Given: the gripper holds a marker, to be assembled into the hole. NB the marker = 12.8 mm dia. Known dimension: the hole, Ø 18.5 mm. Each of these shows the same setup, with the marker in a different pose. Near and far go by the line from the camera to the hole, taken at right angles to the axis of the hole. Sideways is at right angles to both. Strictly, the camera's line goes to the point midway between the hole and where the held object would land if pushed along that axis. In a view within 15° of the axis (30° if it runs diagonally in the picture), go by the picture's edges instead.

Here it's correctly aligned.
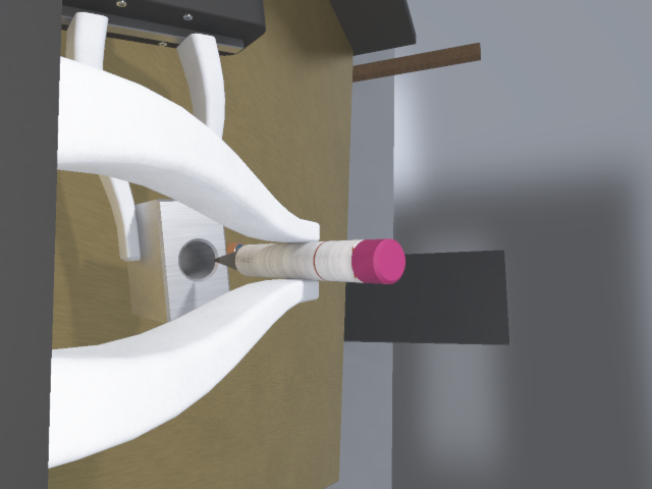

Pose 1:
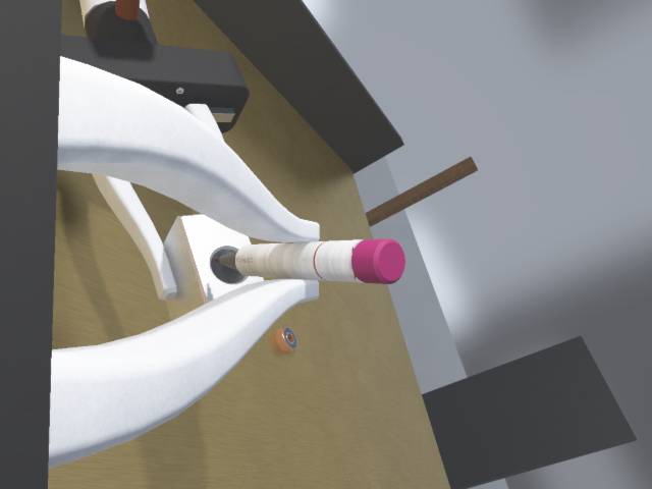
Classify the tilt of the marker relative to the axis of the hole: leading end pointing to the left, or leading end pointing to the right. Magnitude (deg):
left, 22 deg
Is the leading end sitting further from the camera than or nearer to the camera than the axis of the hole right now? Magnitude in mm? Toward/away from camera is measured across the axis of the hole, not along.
nearer, 9.2 mm
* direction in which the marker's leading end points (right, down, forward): [-0.62, 0.03, 0.79]
